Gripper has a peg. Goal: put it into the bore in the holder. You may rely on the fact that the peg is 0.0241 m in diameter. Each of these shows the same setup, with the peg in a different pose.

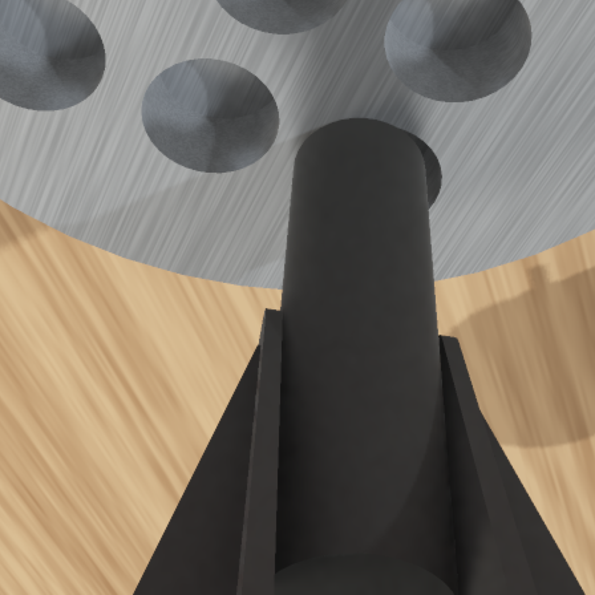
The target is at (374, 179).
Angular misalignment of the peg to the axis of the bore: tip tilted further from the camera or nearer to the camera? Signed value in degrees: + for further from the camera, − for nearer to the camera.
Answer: 0
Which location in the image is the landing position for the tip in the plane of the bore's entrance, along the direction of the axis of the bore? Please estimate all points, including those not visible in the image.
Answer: (359, 171)

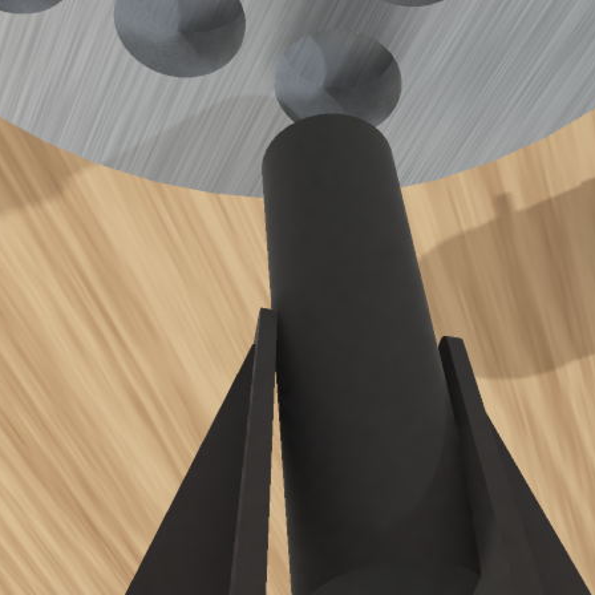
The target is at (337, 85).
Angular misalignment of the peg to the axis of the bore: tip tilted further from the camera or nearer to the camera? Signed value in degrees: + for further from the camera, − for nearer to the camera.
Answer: -1
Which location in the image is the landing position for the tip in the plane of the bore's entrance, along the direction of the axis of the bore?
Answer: (330, 114)

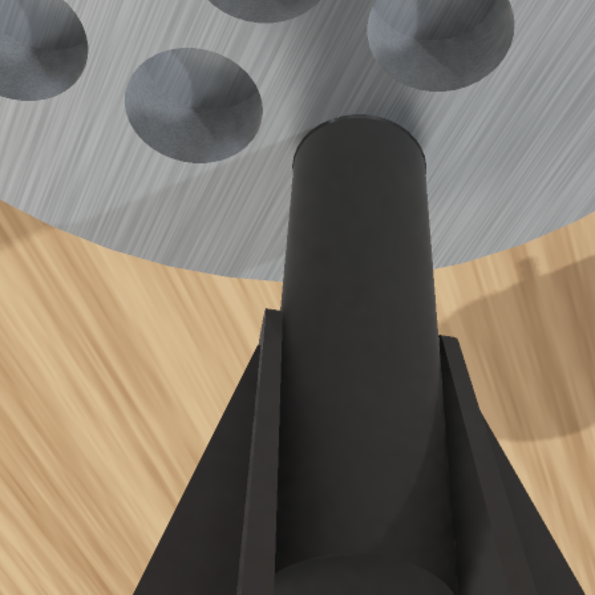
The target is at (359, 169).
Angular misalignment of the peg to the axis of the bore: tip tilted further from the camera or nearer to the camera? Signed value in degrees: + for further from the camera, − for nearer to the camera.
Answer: 0
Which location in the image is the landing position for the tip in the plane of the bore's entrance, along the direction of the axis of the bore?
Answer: (359, 169)

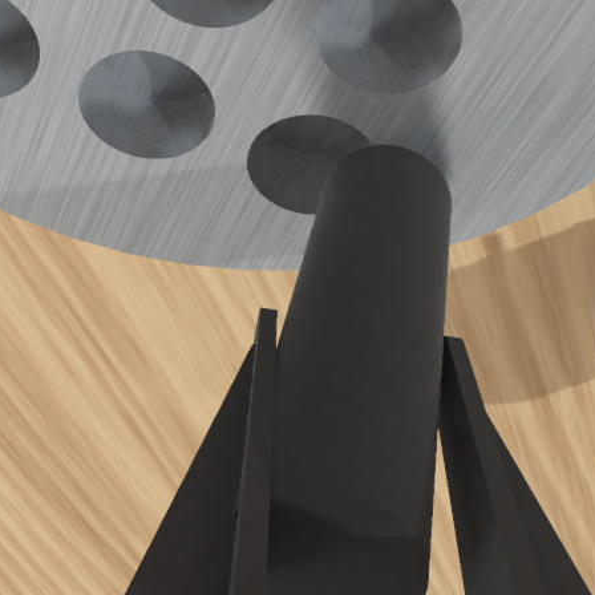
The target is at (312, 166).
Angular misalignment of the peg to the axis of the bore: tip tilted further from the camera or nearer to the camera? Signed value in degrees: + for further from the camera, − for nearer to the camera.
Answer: 14
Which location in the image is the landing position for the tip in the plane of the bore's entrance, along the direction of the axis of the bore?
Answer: (386, 191)

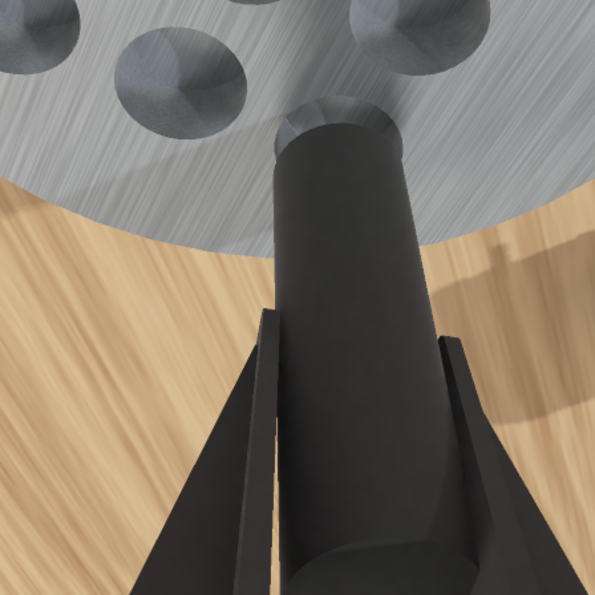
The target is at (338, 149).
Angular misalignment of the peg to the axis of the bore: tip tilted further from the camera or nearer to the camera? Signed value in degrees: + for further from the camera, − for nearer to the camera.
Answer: 2
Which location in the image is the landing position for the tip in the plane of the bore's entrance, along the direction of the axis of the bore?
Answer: (339, 149)

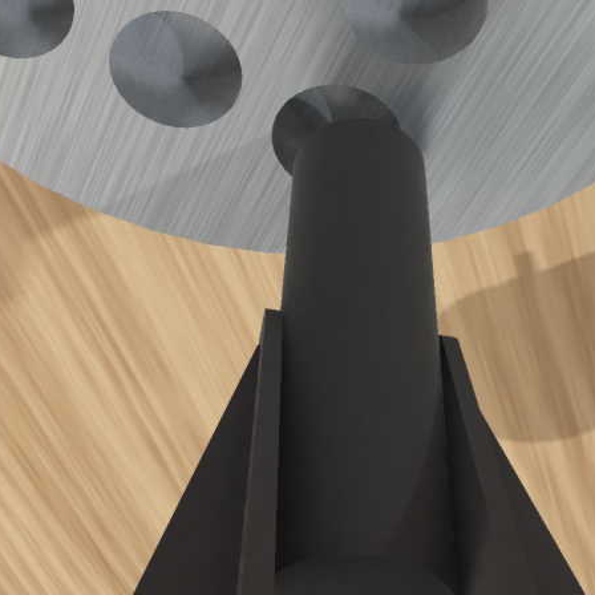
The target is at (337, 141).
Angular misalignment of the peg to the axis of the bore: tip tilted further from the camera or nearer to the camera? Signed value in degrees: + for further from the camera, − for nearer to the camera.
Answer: -1
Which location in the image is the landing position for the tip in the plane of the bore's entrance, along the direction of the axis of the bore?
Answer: (361, 156)

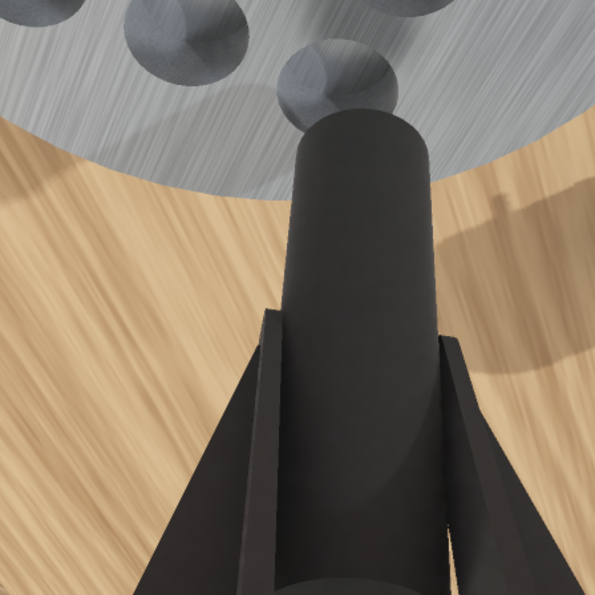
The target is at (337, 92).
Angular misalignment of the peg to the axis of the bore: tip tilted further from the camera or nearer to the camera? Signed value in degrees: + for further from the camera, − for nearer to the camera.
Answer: -4
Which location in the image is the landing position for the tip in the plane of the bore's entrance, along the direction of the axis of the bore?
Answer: (362, 87)

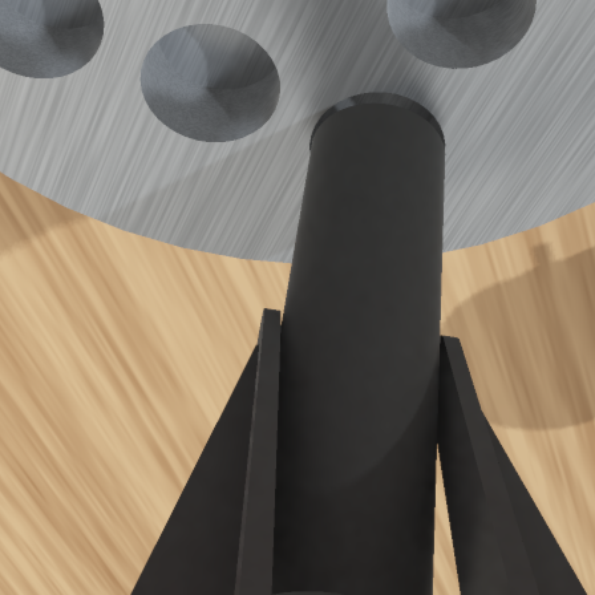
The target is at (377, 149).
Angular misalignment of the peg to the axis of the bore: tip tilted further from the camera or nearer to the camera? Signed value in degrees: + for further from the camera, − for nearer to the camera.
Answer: -7
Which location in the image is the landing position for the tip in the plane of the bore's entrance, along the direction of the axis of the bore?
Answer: (377, 148)
